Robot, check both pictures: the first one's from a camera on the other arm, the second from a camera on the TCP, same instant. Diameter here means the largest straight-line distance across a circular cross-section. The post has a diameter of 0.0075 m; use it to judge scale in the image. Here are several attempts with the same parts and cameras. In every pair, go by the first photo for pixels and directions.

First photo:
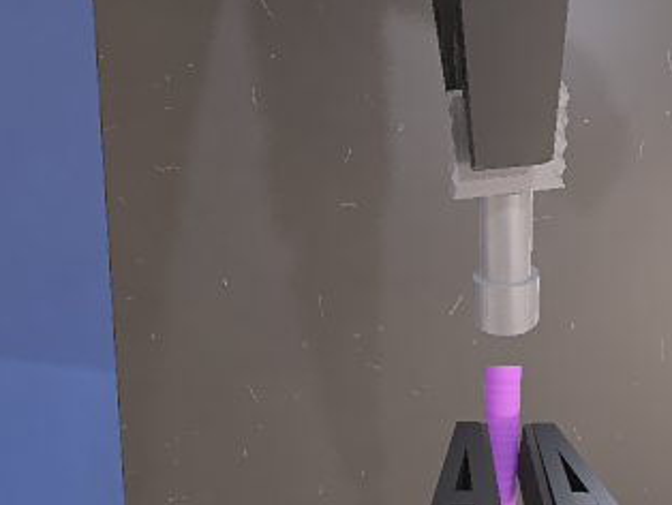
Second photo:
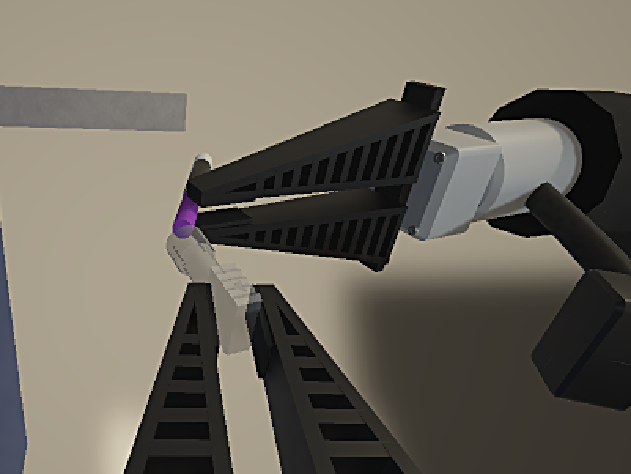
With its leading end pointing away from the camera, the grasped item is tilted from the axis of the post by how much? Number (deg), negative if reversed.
31
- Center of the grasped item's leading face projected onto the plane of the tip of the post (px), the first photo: [504, 365]
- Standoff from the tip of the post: 9 mm

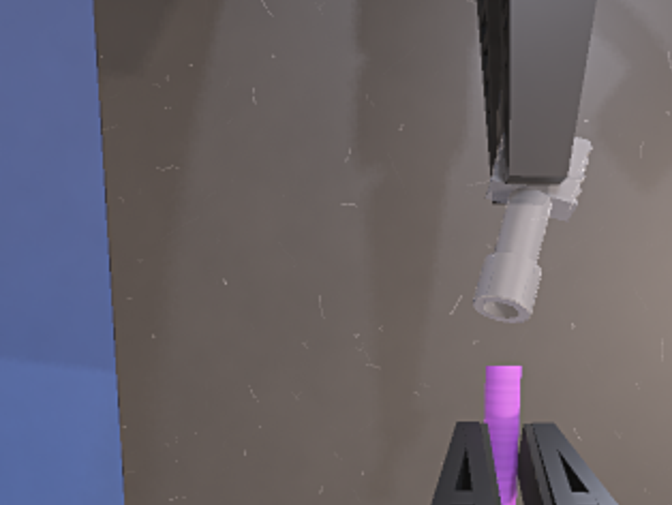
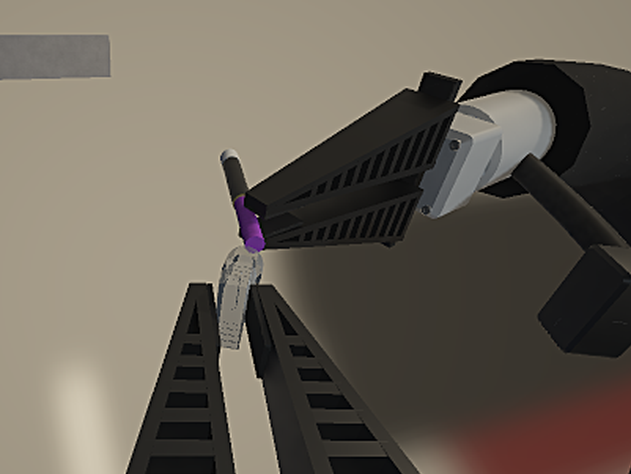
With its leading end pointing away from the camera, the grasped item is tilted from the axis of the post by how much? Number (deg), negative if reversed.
-18
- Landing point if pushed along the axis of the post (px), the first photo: [499, 365]
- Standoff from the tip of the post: 12 mm

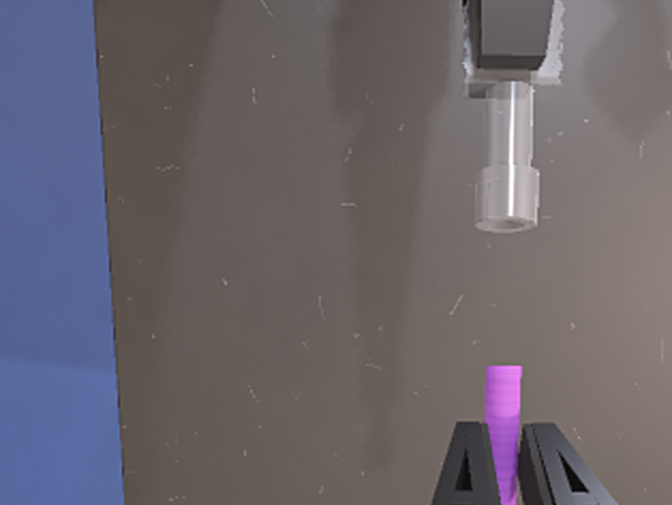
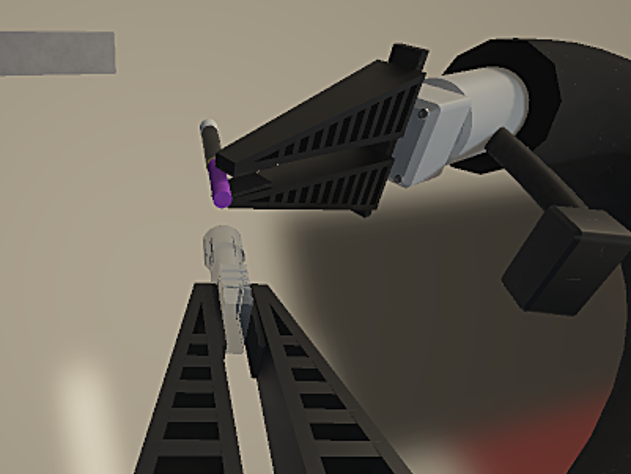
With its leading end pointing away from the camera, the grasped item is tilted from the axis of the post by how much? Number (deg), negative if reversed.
-1
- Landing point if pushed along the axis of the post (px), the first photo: [501, 365]
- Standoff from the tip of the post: 30 mm

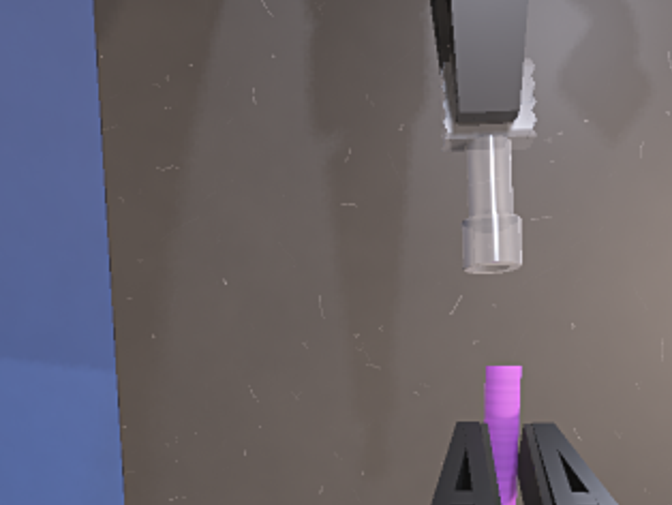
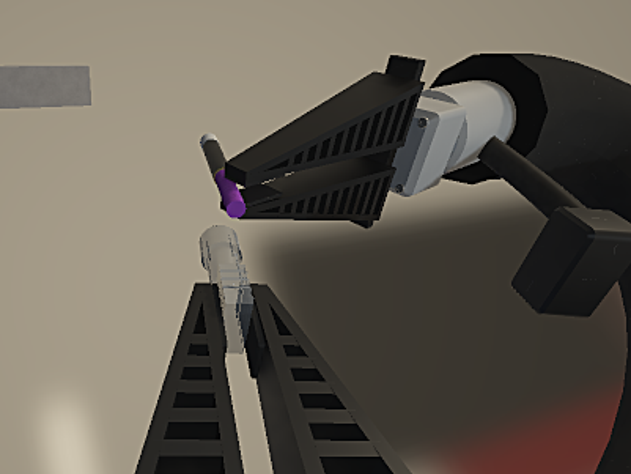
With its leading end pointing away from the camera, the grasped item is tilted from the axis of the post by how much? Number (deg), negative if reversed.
-2
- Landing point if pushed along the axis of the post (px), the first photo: [489, 365]
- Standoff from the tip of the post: 22 mm
